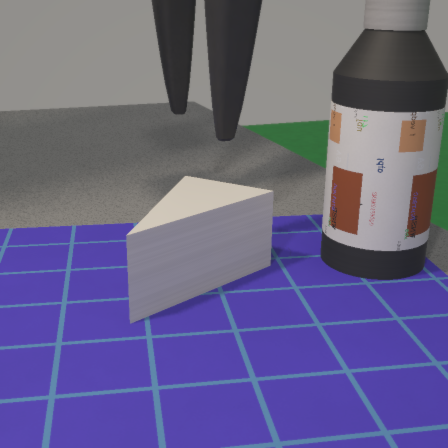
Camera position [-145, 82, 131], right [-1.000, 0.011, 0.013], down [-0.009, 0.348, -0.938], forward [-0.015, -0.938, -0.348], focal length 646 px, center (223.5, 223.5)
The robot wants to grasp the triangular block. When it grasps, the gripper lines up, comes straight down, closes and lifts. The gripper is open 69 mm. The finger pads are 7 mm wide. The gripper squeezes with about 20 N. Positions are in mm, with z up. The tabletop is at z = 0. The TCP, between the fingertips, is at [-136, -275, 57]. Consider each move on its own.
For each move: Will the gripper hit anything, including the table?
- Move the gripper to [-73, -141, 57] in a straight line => No.
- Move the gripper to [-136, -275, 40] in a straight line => No.
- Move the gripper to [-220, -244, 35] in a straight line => Yes.
